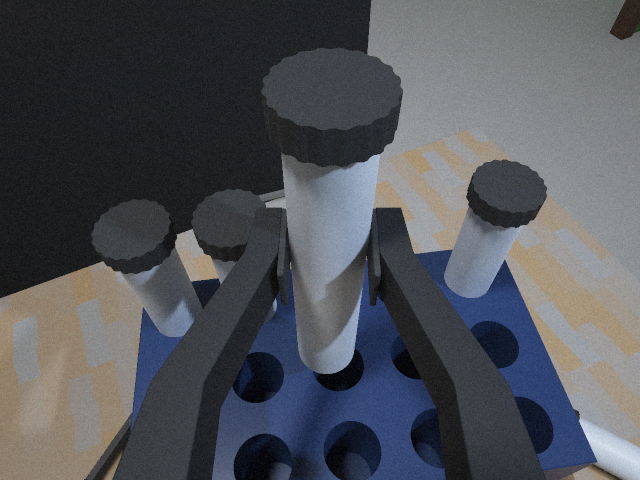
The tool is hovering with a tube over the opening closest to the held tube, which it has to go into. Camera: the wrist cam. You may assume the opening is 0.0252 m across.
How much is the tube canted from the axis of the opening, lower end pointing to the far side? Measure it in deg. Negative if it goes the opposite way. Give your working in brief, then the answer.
If it were straight, the tube would be seen about 24° from end-on
It's seen about 25° from end-on
Its top leans 25 - 24 = 1° to the far side, so its lower end points to the near side
=> -1

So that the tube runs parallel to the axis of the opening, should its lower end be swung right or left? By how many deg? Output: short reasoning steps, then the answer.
Lower end at x=326, y=348
50 mm back along its center line: x=327, y=287
If it were straight, that would be at x=325, y=290
The difference has a component of 1.7 px right
At about 2.8 px/mm, that's 1.7 / 2.8 = 0.6 mm
Its top leans asin(0.6 / 50) = 1° that way, so its lower end points left
=> right, 1 degree

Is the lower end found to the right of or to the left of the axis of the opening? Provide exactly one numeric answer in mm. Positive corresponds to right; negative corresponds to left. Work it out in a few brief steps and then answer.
Lower end at x=326, y=348, opening at x=338, y=365
Gap along the axis ≈ 23.7 mm
Pushed straight in, it lands at x=326, y=368
Its miss has a component of 11.5 px left
Scale that way ≈ 2.06 px/mm
Offset = 11.5 / 2.06 = 5.6 mm
=> -5.6

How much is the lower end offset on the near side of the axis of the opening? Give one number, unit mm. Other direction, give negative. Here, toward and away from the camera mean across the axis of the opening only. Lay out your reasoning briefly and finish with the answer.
Lower end at x=326, y=348, opening at x=338, y=365
Gap along the axis ≈ 23.7 mm
Pushed straight in, it lands at x=326, y=368
Its miss has a component of 3.1 px to the near side
Scale that way ≈ 1.99 px/mm
Offset = 3.1 / 1.99 = 1.6 mm
=> 1.6

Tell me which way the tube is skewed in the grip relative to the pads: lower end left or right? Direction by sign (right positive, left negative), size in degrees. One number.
-1

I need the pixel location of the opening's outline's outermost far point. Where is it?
x=338, y=341

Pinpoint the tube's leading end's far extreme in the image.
x=326, y=325

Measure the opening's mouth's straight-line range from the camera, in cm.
23.4 cm

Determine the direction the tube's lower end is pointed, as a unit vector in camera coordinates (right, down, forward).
[0.00, 0.62, 0.79]

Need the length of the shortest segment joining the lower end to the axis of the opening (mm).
5.8 mm
